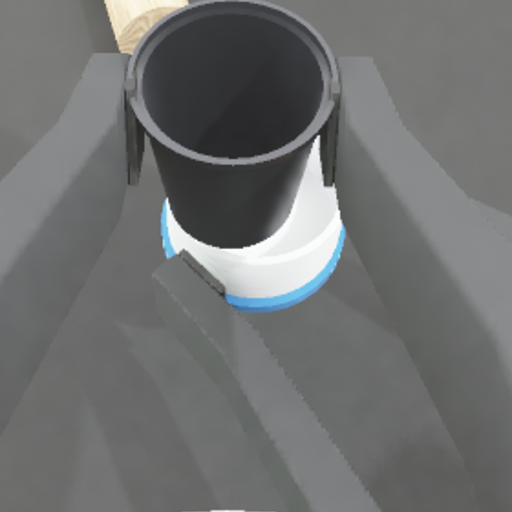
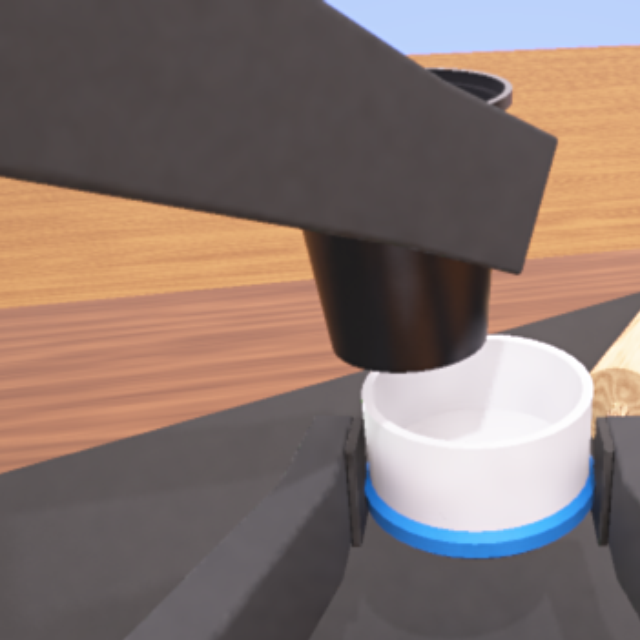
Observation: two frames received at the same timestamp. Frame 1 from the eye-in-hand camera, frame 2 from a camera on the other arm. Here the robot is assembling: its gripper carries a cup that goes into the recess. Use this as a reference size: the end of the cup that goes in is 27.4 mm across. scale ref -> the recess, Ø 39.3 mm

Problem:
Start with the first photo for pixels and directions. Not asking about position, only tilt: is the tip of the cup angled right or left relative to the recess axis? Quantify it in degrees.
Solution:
1° right

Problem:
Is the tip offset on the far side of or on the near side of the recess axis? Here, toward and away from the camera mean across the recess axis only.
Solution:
near side

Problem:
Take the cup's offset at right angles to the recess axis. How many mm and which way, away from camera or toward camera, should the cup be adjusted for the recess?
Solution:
10.5 mm away from the camera.
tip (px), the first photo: [231, 192]
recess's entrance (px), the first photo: [257, 180]
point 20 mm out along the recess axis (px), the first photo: [263, 132]
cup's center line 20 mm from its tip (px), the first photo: [232, 140]
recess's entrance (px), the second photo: [477, 385]
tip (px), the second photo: [410, 337]
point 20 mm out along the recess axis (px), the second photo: [474, 285]
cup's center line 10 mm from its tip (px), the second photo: [405, 284]
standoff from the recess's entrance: 11.6 mm
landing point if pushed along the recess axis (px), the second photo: [414, 394]
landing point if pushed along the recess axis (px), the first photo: [229, 218]
